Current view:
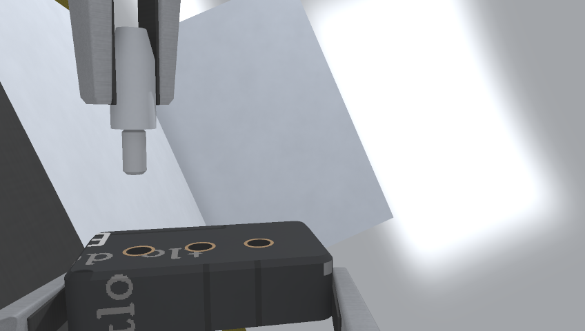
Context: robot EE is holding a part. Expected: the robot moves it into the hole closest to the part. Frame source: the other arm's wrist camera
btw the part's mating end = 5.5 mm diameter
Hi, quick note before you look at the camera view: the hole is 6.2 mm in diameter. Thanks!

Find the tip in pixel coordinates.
(135, 173)
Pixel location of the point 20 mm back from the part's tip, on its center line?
(132, 90)
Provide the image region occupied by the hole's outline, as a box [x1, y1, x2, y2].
[126, 247, 151, 254]
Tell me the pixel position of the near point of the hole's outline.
(139, 254)
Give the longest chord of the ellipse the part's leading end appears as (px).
17
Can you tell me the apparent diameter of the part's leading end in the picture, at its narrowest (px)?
2
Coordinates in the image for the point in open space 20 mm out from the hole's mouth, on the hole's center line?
(134, 172)
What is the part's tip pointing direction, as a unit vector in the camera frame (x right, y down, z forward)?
[-0.02, 0.99, 0.13]
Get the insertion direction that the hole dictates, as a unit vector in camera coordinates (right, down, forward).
[0.01, 0.99, 0.15]
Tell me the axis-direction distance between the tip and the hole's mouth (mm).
20
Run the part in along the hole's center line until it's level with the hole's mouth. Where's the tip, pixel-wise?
(139, 252)
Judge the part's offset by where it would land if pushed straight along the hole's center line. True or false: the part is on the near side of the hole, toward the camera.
True
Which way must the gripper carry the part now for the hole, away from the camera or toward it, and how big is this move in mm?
Away from the camera, 2 mm.
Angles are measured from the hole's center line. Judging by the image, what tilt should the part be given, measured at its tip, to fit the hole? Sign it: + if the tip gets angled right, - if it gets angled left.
2°
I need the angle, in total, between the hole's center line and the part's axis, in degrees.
2
